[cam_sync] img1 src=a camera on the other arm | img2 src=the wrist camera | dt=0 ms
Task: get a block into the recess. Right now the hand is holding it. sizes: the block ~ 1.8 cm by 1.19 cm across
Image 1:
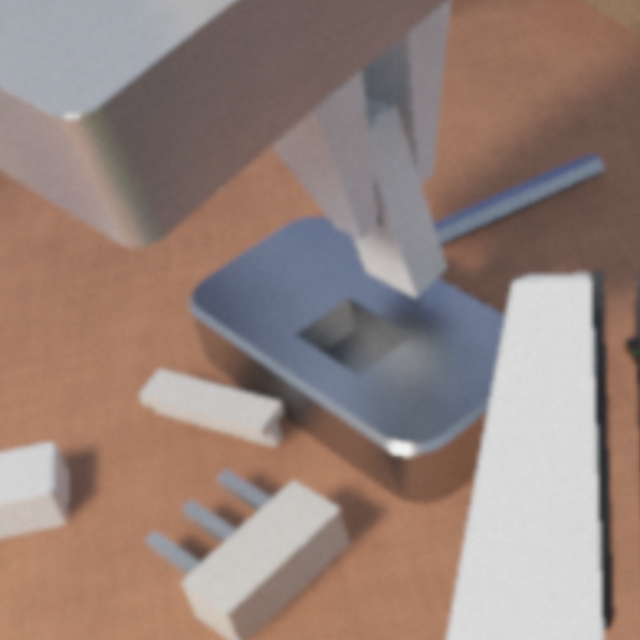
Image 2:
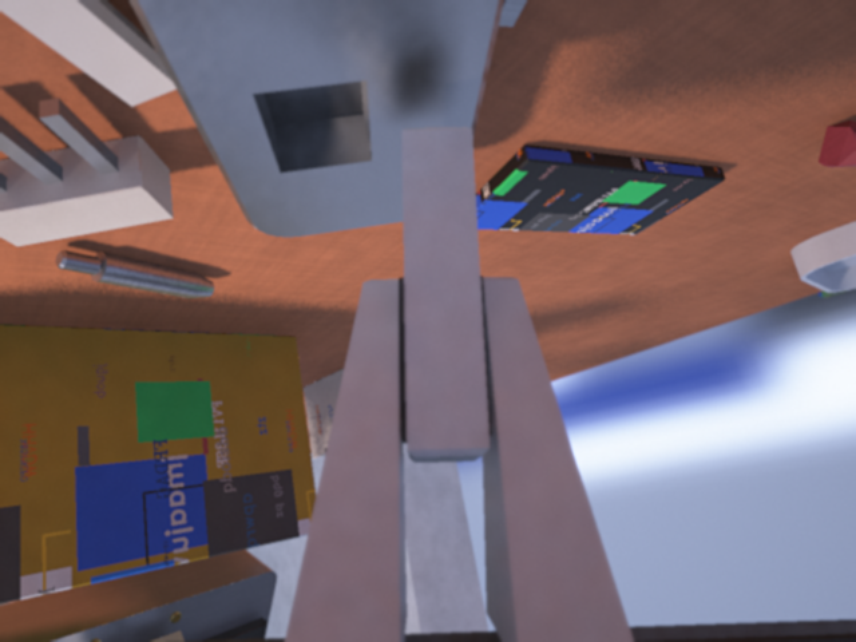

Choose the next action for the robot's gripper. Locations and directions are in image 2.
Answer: Swing the block's tail end 9° right, pivoting on its tip. Turn it 3° clockwise, as seen from its tail end. Move the block 20.2 mm left. Then slide it straight in.
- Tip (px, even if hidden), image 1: (407,272)
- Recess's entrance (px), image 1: (353,335)
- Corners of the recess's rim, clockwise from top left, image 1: (295,334), (348,297), (412,336), (358,376)
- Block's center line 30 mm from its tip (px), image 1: (377,186)
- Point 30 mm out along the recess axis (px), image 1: (333,241)
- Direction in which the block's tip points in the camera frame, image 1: [0.14, 0.63, 0.76]
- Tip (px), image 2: (435,153)
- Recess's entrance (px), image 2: (319,131)
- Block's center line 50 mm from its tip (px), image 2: (445,428)
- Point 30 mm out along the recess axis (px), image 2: (343,283)
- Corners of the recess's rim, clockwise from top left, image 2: (252,93), (366,80), (372,160), (280,173)
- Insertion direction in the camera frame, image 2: [-0.18, -0.95, 0.27]
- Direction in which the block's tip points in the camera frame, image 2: [-0.03, -0.96, 0.28]
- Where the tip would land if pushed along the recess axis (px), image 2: (428,118)
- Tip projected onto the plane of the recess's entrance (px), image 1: (411,294)
